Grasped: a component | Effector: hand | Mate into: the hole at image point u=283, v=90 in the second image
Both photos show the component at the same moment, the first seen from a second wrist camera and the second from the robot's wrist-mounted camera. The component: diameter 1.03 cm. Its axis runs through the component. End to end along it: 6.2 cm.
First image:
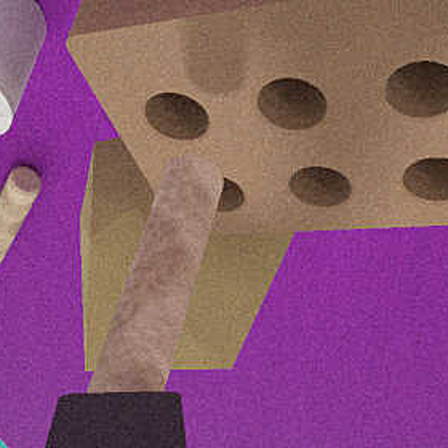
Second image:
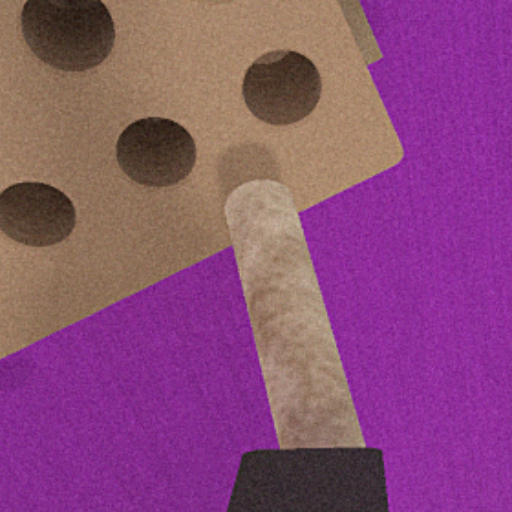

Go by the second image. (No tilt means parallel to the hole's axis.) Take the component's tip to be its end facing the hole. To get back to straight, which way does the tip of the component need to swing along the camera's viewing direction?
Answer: Away from the camera
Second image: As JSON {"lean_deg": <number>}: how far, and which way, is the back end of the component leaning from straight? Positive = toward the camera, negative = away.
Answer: {"lean_deg": -8}
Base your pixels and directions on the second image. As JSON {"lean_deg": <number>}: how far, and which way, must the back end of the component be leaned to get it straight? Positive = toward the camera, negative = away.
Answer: {"lean_deg": 8}
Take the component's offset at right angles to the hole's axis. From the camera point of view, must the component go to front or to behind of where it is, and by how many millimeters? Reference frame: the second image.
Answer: To front, 6.3 mm
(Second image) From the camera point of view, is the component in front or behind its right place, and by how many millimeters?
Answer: Behind, 6.3 mm
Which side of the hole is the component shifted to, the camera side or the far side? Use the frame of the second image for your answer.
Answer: The far side, 6.3 mm.
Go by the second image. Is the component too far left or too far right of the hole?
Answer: left
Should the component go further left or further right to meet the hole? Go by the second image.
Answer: right
